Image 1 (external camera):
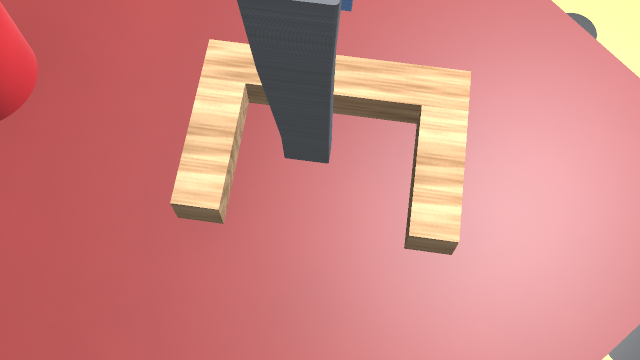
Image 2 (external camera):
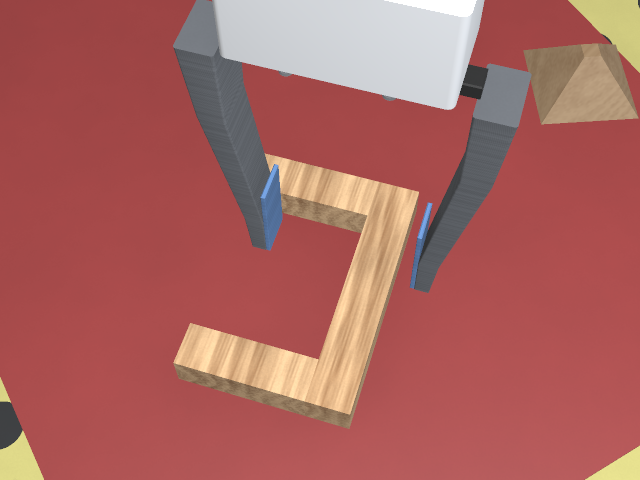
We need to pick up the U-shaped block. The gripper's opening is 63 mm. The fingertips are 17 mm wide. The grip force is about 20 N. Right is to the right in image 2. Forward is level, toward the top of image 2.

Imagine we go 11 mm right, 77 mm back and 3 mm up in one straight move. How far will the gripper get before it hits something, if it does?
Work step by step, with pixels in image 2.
Path of the gripper's tip: [344, 252] to [375, 418]
Height above the table: 36 mm to 39 mm
Nothing is in the way.
Answer: All the way
